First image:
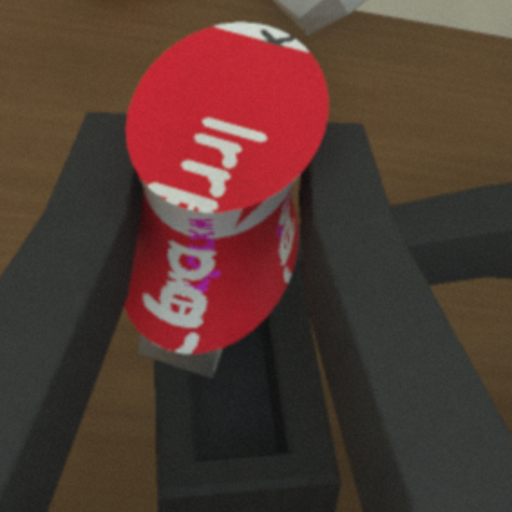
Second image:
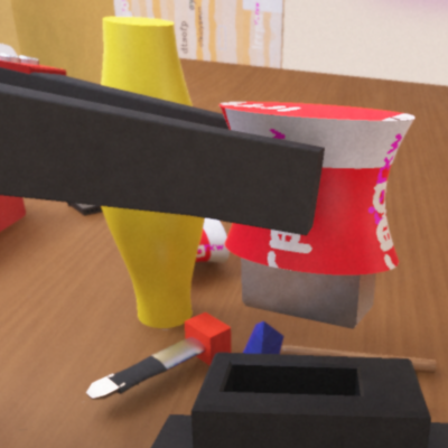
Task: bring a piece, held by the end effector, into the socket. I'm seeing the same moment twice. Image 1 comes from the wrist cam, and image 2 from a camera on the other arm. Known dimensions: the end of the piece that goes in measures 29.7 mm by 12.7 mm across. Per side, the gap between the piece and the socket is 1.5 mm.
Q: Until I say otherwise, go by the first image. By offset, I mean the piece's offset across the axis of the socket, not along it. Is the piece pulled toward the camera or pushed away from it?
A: pushed
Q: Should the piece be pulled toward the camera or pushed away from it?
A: pulled
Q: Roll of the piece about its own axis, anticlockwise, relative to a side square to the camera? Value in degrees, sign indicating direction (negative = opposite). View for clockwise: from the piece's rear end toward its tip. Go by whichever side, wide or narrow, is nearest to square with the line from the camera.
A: -11
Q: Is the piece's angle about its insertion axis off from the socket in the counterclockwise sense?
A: No.
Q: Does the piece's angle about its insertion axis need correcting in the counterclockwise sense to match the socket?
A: Yes.
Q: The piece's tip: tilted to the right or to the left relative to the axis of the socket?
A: left
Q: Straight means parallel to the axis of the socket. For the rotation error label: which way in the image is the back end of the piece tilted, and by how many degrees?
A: Right, 4°
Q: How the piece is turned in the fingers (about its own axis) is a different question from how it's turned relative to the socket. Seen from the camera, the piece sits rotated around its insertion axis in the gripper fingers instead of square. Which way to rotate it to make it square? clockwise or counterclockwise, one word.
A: counterclockwise
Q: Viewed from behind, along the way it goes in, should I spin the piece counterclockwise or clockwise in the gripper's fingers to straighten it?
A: counterclockwise
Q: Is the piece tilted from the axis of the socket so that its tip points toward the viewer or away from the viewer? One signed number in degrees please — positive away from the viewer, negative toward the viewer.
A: -1
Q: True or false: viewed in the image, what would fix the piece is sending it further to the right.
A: True
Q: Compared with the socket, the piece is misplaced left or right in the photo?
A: Left
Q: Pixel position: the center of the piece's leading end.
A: (203, 297)
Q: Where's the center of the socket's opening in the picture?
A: (233, 364)
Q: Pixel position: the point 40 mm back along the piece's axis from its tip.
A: (227, 132)
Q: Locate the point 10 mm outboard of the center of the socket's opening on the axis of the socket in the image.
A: (236, 332)
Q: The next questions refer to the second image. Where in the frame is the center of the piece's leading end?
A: (307, 308)
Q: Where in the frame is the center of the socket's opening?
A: (293, 377)
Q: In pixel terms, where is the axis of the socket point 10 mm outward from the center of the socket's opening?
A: (294, 340)
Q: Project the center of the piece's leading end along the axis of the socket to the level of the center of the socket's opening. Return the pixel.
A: (306, 367)
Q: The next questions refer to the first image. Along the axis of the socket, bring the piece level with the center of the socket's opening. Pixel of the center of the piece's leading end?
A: (201, 352)
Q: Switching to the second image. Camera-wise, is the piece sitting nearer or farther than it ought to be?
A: farther
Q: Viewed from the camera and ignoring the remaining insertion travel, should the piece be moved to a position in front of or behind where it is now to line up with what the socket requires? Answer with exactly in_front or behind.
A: in_front
